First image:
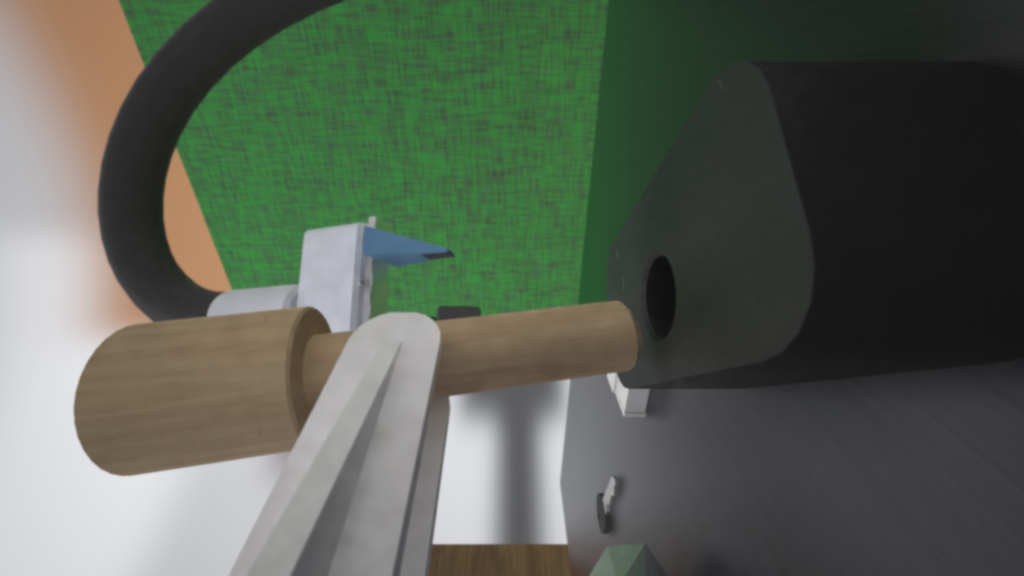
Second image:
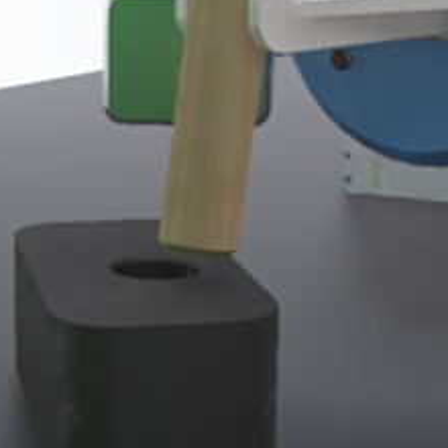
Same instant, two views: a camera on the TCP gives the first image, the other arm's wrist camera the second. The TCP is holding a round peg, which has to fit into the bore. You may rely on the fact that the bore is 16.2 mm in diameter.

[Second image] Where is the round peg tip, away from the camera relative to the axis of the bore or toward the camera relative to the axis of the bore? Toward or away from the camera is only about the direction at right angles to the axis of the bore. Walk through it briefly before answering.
The second image: tip at (196, 254), bore at (155, 267)
The first image: tip at (629, 334), bore at (656, 296)
Let g be the gap along the axis, d the offset away from the second image's camera, and s the offset to the right in the second image
s ≈ 7.6 mm
In the second image it looks 2.4 mm out along the axis: 0.96 g + 0.26 d = 2.4
In the first image it looks 5.3 mm out along the axis: 0.93 g - 0.36 d - 0.03 s = 5.3
Solving: g = 3.9 mm, d = -5.2 mm
Answer: Toward
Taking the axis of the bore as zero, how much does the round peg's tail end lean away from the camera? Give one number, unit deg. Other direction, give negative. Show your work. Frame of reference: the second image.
If it were straight, the round peg would be seen about 75° from end-on
It's seen about 83° from end-on
Its tail end leans 83 - 75 = 8° away from the camera, so its tip points toward the camera
Answer: +8
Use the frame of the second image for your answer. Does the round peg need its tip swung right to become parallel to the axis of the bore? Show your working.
Tip at (196, 254)
30 mm back along its center line: (218, 92)
If it were straight, that would be at (199, 92)
The difference has a component of 19.4 px right
At about 5.56 px/mm, that's 19.4 / 5.56 = 3.5 mm
Its tail end leans asin(3.5 / 30) = 7° that way, so its tip points left
Answer: Yes
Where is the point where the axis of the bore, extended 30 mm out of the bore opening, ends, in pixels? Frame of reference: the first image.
(505, 296)
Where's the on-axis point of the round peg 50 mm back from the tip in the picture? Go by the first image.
(383, 365)
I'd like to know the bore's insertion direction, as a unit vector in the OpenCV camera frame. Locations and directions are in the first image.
[1.00, 0.00, 0.00]
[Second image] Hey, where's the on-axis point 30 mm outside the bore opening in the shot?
(156, 109)
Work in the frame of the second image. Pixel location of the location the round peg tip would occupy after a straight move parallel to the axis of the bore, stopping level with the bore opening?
(196, 275)
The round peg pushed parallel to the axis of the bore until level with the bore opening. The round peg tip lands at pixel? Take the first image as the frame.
(648, 334)
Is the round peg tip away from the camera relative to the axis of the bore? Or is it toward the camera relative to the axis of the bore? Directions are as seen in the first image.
Away
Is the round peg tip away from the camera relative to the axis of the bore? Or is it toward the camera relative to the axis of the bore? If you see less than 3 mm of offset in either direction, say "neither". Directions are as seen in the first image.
Away
